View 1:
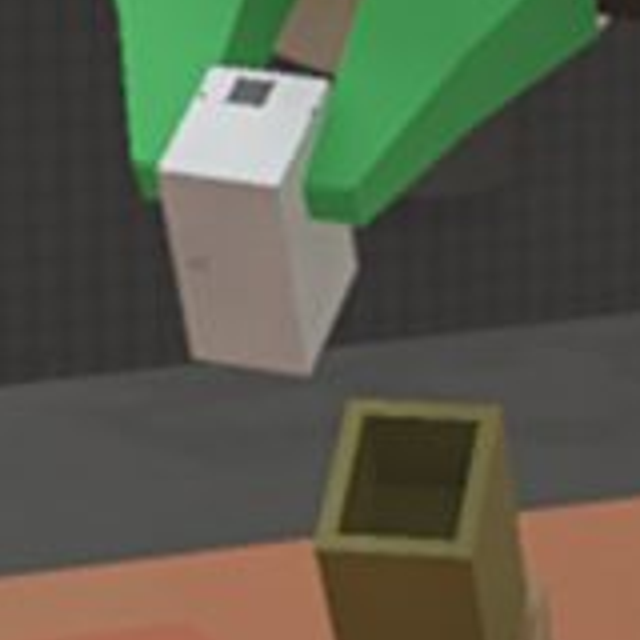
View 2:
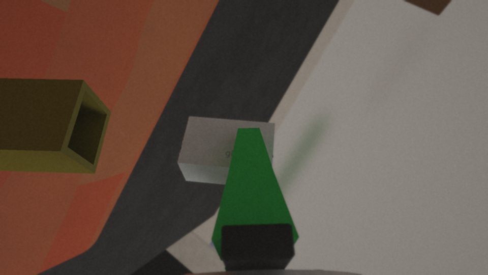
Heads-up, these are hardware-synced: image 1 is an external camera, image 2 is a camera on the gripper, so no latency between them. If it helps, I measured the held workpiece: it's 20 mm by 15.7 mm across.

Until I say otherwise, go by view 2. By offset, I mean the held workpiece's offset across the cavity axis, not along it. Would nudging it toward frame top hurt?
No
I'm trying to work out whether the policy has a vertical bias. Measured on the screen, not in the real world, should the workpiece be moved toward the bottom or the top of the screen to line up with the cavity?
Top
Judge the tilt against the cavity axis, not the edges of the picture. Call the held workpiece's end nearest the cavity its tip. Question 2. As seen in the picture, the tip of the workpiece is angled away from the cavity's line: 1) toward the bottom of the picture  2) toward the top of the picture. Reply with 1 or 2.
2
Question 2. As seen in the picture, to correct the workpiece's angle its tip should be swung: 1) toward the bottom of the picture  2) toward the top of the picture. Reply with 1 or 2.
1
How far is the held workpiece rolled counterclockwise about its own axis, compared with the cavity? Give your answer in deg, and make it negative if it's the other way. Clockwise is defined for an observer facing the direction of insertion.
-7
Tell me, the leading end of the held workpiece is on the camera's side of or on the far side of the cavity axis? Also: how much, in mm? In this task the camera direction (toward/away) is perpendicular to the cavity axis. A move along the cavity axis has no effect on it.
12.6 mm to the far side
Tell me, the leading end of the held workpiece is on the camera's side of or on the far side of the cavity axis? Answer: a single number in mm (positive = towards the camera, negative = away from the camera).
-12.6
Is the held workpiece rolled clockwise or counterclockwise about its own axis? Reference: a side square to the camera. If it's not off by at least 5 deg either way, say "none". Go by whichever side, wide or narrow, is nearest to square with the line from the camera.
Clockwise
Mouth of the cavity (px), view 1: (408,476)
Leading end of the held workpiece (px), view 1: (276,313)
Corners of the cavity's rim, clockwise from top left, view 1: (363,413), (480,420), (456,541), (335,534)
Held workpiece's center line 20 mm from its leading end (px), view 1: (257,202)
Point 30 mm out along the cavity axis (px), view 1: (382,332)
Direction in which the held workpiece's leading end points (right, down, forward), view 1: [0.05, 0.78, 0.63]
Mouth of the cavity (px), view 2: (89,128)
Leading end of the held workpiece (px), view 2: (187,148)
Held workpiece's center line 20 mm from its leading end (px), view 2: (238,153)
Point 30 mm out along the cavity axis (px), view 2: (174,131)
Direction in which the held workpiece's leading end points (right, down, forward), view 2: [-0.99, -0.08, 0.08]
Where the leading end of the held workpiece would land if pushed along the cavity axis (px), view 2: (106,146)
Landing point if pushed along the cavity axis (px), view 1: (309,466)
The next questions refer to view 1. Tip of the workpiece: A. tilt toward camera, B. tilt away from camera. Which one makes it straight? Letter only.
B
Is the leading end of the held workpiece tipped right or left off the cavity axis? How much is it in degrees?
2 deg left
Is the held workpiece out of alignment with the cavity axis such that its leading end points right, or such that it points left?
Left
